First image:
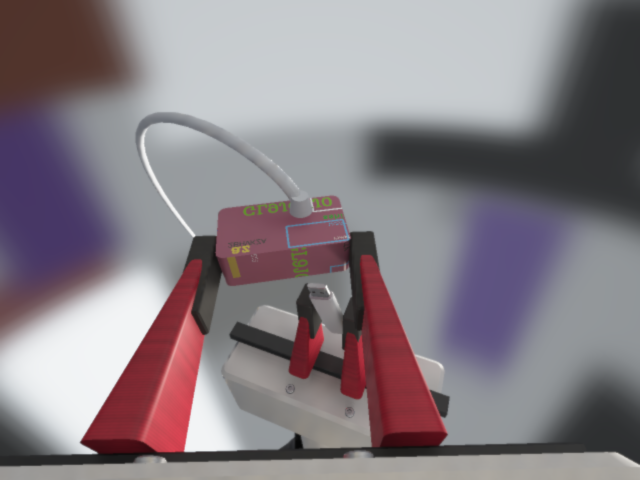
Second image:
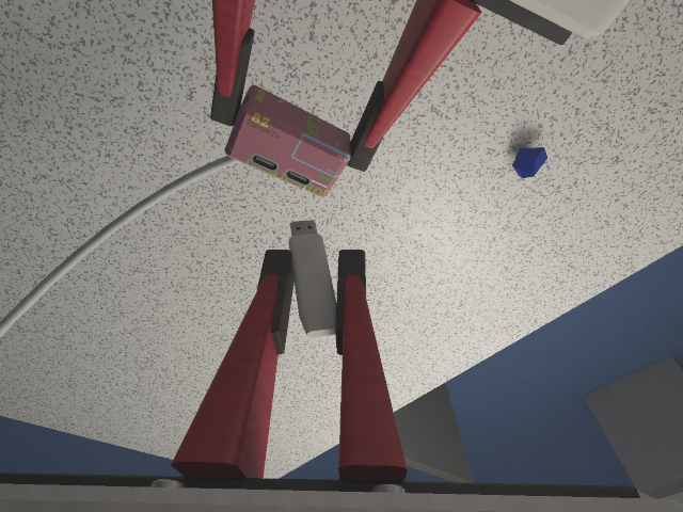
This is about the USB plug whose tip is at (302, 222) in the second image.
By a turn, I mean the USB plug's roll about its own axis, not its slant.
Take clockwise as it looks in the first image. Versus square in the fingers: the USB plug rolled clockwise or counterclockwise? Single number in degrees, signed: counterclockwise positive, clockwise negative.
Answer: 7

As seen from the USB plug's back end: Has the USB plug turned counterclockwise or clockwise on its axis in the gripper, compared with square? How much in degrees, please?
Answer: Clockwise, 7°

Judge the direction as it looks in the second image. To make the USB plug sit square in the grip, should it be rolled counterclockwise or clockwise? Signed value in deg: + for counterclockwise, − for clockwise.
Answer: 7

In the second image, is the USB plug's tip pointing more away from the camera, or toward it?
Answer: Away
